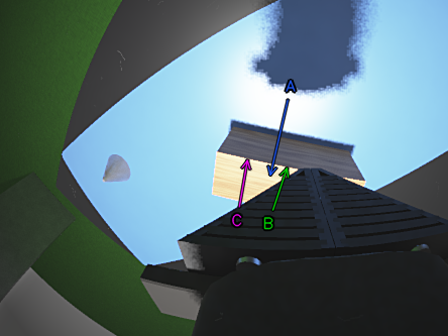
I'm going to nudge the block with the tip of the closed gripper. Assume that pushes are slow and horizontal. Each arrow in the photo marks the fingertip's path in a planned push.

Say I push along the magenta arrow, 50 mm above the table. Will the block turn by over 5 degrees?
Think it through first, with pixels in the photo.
The push goes from (239, 206) to (247, 160).
In the photo, it goes mostly up.
The center of mass is at (287, 171). Projected to the push's height, it's at (287, 179).
The push's line passes left of the center of mass.
Pushing up, left of the center of mass, turns it clockwise.
Answer: Yes.
